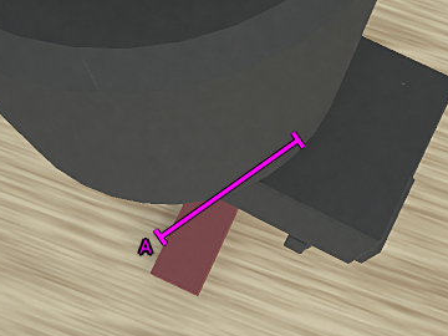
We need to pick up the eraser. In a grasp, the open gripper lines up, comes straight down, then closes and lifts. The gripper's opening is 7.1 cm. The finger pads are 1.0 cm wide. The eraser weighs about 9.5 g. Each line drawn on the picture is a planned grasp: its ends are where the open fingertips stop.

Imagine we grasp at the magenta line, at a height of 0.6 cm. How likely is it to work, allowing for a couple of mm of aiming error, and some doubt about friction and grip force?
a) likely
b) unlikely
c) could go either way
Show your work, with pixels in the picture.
Open fingertips: (160, 237) and (298, 140)
Way in: a finger hits the eraser at (165, 248).
Answer: b
